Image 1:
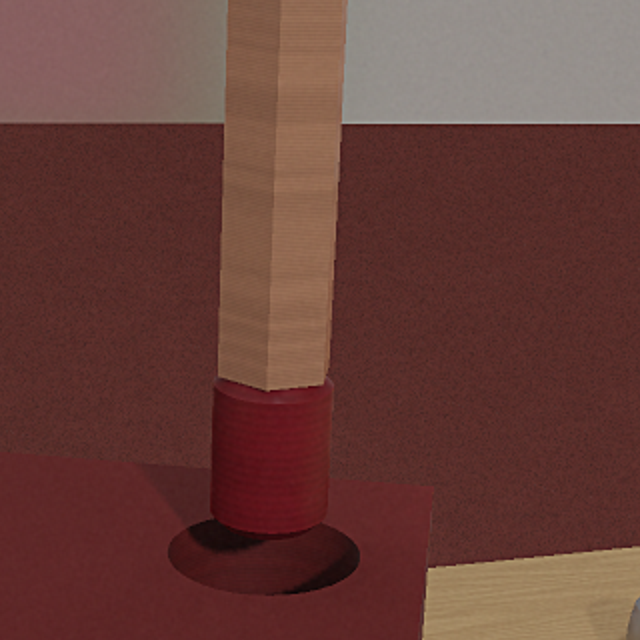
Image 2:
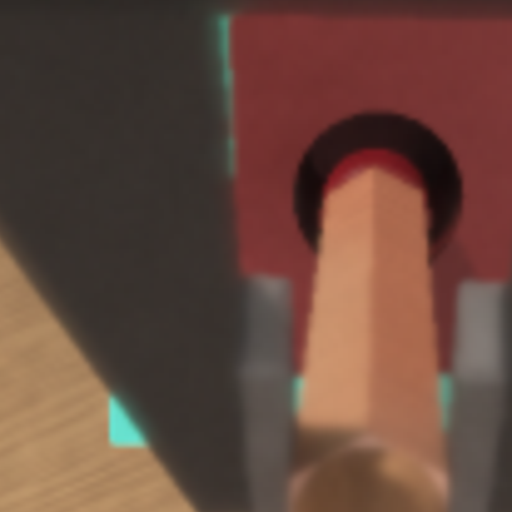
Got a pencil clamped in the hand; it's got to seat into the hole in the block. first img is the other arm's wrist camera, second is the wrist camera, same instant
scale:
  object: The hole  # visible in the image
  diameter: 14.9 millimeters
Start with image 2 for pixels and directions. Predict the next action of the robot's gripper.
It's lined up and straight, so slide it straight in.
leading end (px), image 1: (268, 521)
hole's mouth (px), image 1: (264, 552)
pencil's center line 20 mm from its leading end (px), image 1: (278, 270)
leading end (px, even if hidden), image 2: (375, 199)
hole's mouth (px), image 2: (378, 197)
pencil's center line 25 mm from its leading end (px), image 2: (374, 246)
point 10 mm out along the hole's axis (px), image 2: (377, 214)
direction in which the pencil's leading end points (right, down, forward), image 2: [0.02, -0.28, 0.96]
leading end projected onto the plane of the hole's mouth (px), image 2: (375, 194)
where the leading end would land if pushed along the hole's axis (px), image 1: (267, 553)
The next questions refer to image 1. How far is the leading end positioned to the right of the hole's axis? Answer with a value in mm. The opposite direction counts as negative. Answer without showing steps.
0
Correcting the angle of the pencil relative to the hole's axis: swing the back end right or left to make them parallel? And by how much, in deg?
0.1° right
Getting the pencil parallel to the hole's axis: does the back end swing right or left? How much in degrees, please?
0.1° right
